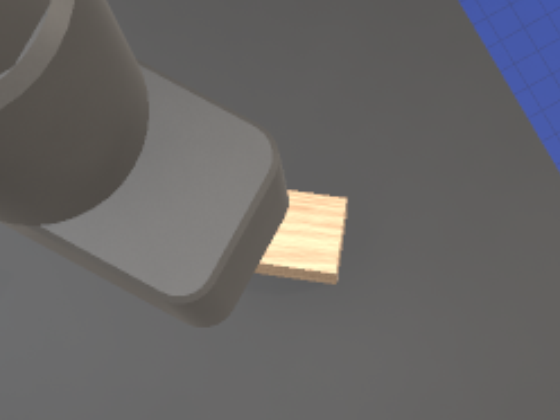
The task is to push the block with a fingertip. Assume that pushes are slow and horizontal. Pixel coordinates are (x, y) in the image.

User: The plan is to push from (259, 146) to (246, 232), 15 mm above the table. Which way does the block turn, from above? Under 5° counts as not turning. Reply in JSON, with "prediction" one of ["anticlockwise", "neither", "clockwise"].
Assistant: {"prediction": "anticlockwise"}
